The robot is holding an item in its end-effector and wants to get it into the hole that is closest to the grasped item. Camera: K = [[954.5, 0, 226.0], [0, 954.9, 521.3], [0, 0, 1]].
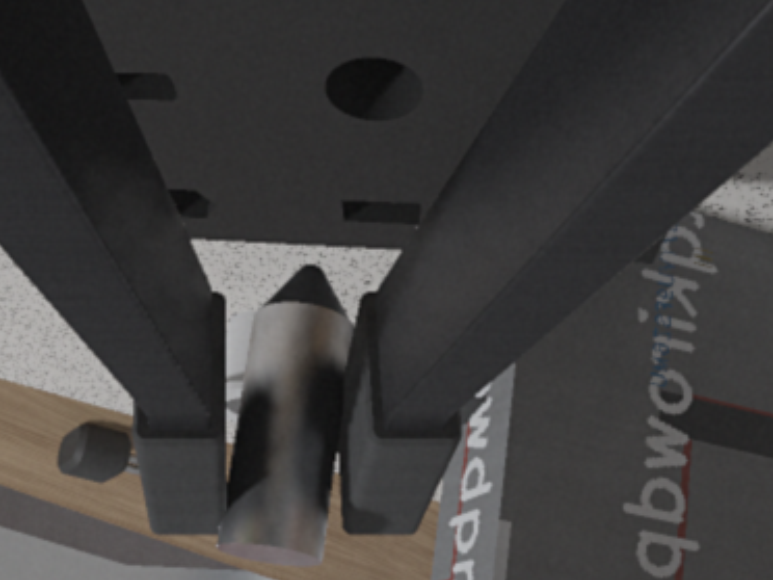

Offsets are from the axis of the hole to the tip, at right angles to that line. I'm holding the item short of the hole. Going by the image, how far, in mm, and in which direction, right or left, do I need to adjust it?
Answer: 5 mm, right
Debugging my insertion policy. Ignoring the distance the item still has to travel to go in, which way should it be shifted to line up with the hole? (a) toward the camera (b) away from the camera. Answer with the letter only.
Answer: b
